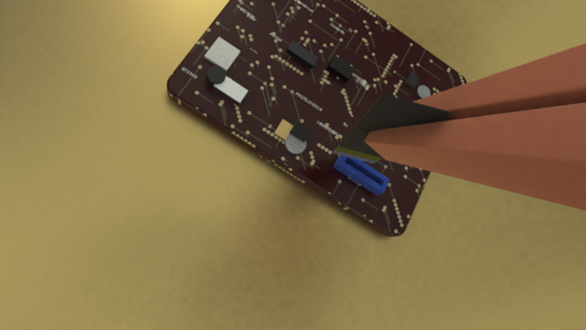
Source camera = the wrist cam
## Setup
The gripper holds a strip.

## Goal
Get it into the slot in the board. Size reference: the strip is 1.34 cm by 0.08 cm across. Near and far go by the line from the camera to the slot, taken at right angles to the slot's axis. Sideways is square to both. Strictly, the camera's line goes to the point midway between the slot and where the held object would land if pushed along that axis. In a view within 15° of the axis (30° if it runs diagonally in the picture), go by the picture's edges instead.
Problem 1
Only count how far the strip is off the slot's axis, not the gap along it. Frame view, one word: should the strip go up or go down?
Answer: down

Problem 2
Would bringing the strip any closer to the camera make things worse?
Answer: Yes

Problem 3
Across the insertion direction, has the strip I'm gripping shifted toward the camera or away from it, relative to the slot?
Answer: It has shifted toward the camera.

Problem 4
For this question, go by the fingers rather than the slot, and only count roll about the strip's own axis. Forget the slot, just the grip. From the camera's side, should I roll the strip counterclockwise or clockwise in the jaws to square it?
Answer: clockwise

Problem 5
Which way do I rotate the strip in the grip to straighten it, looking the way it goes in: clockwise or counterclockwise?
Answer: clockwise

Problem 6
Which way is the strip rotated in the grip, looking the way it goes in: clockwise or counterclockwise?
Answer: counterclockwise

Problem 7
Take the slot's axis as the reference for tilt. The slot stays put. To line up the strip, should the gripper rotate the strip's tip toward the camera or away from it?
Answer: Rotate the tip 13.7° toward the camera.

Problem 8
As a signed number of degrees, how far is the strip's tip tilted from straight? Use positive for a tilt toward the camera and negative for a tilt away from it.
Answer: -13.7°

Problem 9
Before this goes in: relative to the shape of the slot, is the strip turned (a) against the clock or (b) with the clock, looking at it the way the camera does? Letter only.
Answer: a

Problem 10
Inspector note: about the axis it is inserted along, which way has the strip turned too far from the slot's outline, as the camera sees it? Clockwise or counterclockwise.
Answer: counterclockwise
